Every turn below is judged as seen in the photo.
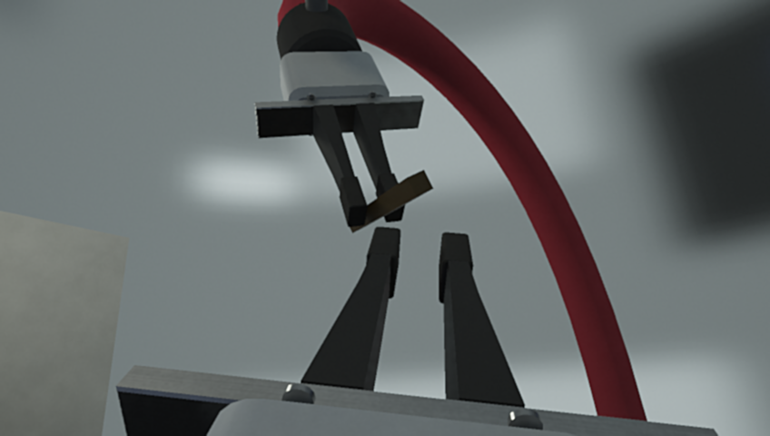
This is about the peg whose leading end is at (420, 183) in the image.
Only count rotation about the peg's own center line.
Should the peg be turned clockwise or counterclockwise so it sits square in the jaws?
Clockwise
